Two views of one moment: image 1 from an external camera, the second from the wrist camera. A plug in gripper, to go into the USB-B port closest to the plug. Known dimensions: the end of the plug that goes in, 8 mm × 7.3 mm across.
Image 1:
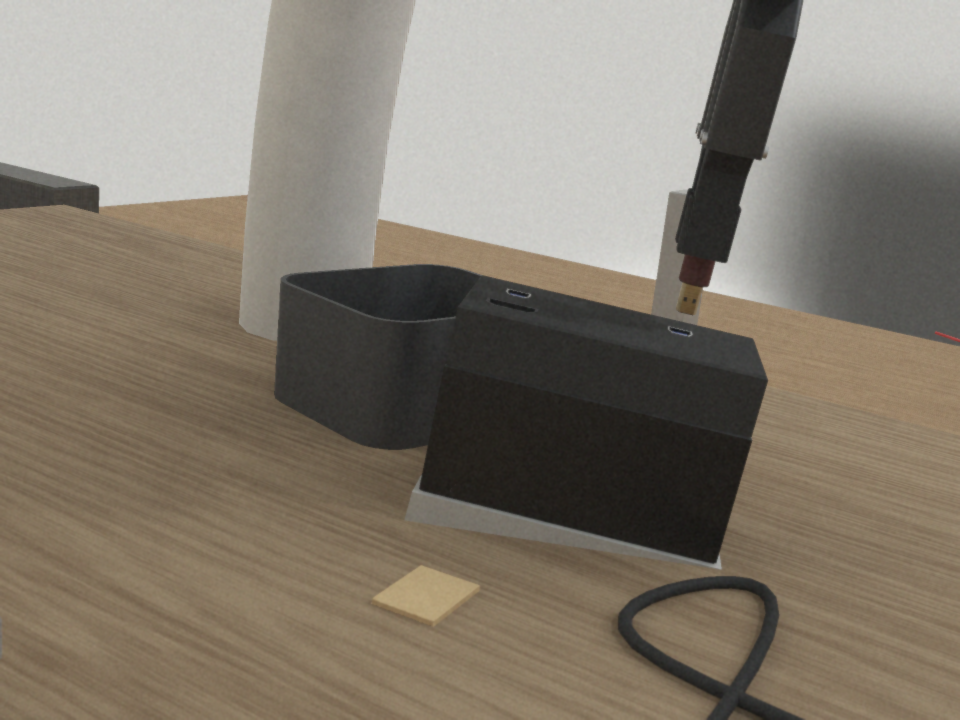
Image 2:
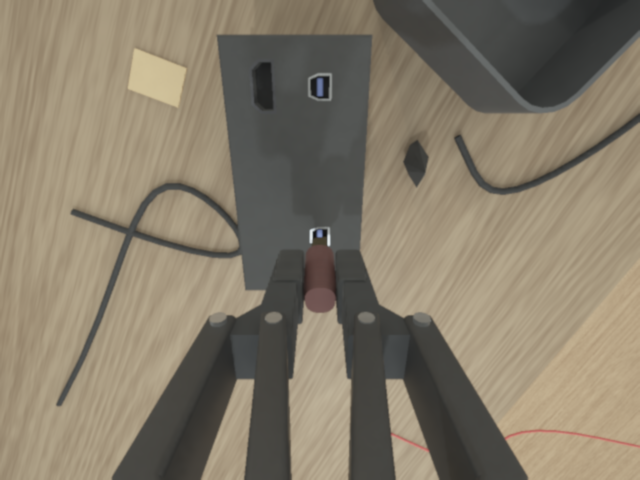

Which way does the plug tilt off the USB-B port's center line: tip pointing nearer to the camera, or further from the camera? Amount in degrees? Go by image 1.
0°

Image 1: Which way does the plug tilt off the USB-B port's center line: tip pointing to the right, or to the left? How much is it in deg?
0°

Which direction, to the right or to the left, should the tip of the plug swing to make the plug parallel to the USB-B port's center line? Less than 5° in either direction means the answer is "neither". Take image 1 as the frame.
neither
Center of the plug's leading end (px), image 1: (685, 312)
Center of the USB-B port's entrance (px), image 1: (680, 331)
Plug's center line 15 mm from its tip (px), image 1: (695, 275)
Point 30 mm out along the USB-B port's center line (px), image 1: (699, 259)
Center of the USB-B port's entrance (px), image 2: (319, 236)
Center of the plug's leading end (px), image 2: (319, 244)
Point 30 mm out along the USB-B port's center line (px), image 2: (320, 267)
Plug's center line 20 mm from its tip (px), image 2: (319, 266)
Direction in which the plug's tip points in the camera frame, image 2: [-0.01, -0.44, 0.90]
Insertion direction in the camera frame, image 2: [0.00, -0.44, 0.90]
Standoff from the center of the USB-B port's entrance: 8 mm
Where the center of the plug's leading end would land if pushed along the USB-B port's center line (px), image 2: (319, 236)
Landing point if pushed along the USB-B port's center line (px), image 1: (680, 332)

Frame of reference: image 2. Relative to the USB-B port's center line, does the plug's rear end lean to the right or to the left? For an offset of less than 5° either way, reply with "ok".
ok

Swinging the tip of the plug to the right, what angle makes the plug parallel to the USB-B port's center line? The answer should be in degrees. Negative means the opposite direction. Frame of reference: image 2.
0
